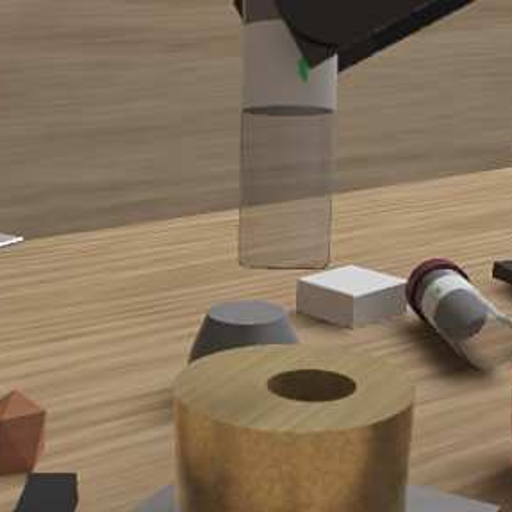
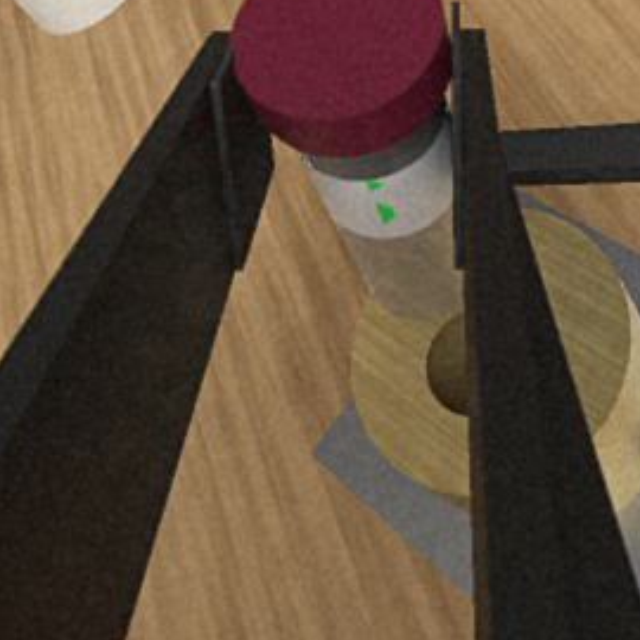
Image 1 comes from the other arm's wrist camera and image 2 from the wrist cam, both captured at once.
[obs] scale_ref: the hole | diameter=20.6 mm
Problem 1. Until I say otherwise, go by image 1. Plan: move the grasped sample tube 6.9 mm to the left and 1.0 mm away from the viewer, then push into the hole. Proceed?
No. That move goes the wrong way. Tilt the grasped sample tube's rear end 14° toward the viewer, pivoting on its tip. Move the grasped sample tube 6.9 mm to the right and 1.0 mm away from the viewer. Then push it straight in.
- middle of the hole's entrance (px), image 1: (311, 385)
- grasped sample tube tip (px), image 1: (283, 268)
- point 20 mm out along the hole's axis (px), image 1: (314, 299)
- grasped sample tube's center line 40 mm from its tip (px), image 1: (288, 71)
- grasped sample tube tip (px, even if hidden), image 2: (424, 264)
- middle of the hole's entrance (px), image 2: (477, 360)
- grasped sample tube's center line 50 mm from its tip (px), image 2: (364, 102)
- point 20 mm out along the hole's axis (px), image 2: (438, 320)
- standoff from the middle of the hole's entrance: 27.1 mm
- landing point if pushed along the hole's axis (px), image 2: (478, 323)
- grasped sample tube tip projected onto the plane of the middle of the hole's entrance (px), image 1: (280, 386)
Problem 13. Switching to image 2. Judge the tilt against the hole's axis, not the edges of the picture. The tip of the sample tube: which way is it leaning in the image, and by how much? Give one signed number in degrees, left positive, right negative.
14°
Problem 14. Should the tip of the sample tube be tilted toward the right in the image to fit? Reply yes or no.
yes
